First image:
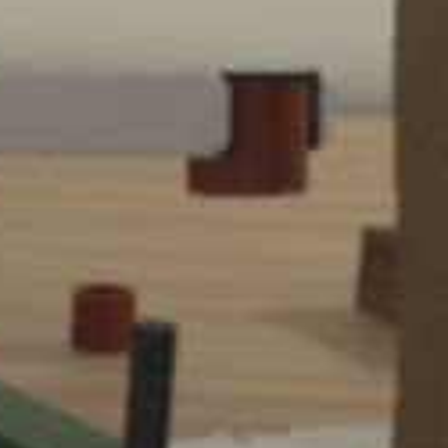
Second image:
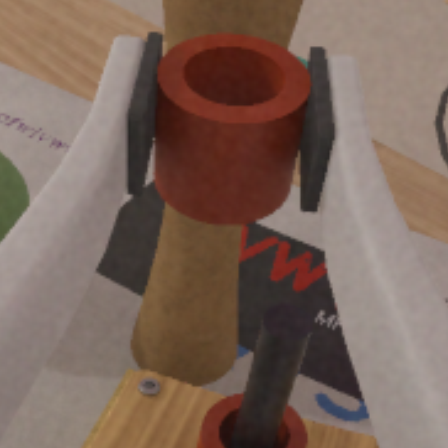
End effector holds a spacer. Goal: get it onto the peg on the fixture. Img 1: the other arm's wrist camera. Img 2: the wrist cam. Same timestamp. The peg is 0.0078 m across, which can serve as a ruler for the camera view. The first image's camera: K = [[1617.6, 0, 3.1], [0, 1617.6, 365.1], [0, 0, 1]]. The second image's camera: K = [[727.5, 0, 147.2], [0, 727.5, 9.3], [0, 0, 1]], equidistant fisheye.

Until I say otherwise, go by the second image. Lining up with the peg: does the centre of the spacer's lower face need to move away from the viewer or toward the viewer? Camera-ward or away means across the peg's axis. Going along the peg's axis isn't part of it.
toward
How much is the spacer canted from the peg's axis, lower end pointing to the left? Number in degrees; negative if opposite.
-0.6
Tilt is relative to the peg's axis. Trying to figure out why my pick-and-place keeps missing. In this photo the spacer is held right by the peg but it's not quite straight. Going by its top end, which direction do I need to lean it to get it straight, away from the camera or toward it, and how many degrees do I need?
Away from the camera, 7.1°
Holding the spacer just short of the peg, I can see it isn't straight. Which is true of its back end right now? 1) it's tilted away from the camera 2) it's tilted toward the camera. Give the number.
2
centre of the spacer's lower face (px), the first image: (246, 192)
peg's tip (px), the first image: (155, 325)
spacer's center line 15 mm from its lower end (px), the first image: (247, 100)
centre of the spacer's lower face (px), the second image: (222, 176)
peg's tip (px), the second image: (288, 322)
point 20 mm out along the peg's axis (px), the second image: (313, 224)
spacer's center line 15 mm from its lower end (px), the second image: (232, 92)
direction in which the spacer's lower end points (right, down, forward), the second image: [-0.02, 0.86, 0.50]
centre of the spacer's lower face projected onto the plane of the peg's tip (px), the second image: (205, 285)
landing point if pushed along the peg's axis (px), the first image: (235, 322)
